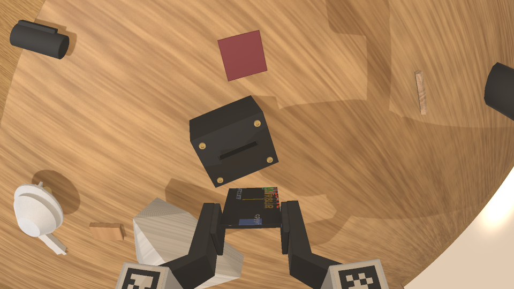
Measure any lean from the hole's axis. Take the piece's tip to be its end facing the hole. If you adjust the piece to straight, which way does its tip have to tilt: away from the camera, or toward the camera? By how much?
Toward the camera, 18 degrees
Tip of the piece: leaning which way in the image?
Right
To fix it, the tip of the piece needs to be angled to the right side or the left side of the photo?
It needs to be angled to the left side.
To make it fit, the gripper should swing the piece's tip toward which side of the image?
Left
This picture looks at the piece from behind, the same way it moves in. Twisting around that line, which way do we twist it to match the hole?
Counterclockwise.
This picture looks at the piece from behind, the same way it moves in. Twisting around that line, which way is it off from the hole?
Clockwise.
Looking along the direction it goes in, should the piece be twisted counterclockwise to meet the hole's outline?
Yes.
